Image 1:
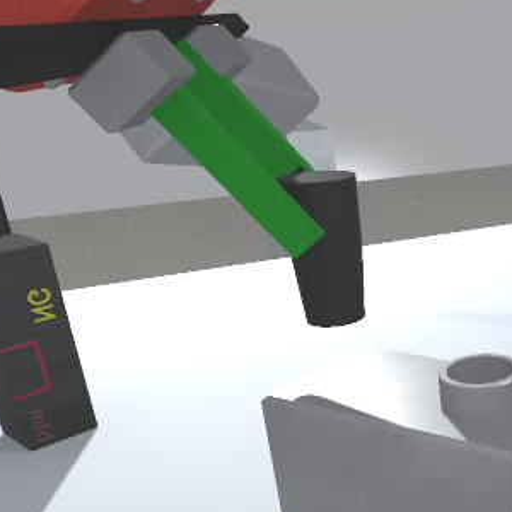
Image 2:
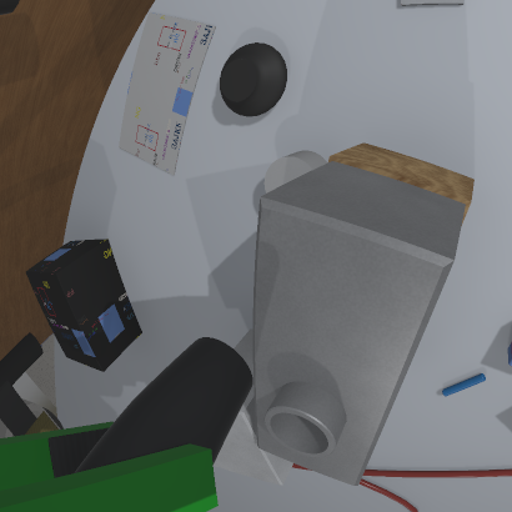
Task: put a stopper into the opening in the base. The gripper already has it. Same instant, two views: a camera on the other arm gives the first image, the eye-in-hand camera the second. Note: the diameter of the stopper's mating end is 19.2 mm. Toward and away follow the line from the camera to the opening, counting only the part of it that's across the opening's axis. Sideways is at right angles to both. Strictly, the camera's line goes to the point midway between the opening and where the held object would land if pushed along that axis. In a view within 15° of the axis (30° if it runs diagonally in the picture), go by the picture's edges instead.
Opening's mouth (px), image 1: x=480, y=369
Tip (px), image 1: x=336, y=317
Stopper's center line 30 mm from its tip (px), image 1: x=321, y=213
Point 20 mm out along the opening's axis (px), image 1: x=476, y=304
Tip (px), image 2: x=221, y=367
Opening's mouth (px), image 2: x=298, y=434
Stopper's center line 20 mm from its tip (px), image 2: x=169, y=438
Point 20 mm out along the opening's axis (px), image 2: x=272, y=487
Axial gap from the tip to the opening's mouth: 15.3 mm
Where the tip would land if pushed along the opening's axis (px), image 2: x=255, y=326
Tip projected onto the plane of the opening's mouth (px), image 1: x=342, y=367
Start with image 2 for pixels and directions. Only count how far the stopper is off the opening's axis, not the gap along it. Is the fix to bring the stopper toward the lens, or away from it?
Away from the lens, 31.5 mm.
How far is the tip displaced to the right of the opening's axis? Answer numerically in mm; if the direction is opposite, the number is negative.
-25.7
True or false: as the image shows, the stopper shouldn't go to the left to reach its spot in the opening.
True
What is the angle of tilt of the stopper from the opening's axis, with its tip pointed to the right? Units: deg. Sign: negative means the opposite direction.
-0.6
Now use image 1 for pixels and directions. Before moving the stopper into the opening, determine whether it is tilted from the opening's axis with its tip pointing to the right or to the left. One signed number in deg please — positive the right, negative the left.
0.2
